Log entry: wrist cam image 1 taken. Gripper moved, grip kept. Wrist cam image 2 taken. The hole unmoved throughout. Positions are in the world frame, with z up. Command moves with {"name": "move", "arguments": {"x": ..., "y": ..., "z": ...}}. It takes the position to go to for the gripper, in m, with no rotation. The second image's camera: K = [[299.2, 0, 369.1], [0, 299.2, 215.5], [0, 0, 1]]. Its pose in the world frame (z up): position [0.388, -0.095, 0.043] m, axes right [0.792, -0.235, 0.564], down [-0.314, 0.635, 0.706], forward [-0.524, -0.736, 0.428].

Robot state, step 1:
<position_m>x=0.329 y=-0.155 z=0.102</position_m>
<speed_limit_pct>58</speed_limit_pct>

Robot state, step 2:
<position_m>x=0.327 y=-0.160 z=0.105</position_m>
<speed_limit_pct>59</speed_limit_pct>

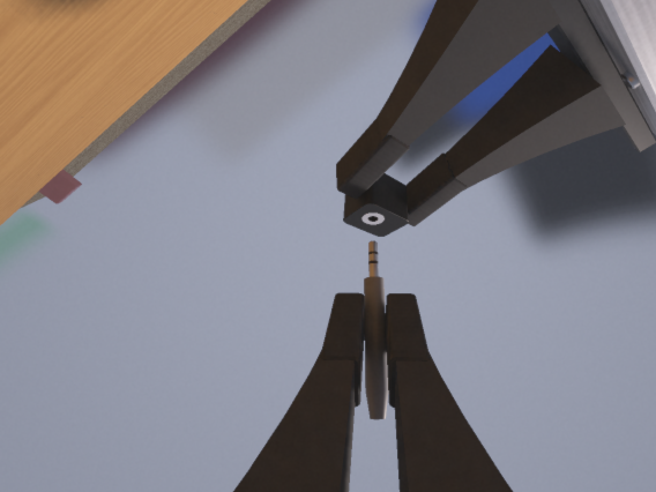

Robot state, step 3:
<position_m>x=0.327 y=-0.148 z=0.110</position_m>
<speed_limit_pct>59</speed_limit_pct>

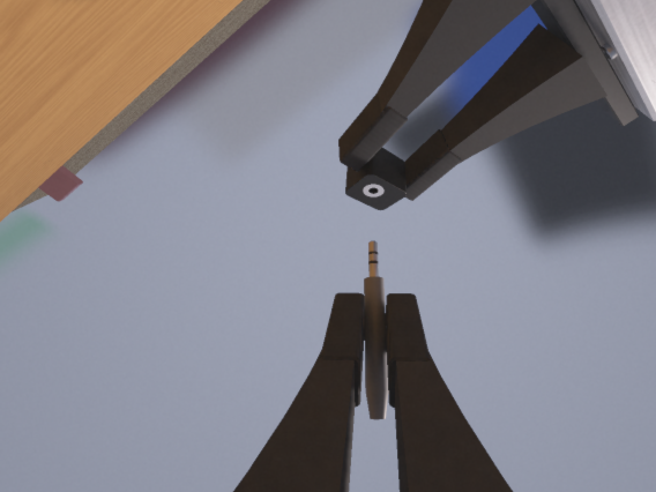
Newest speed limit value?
59%
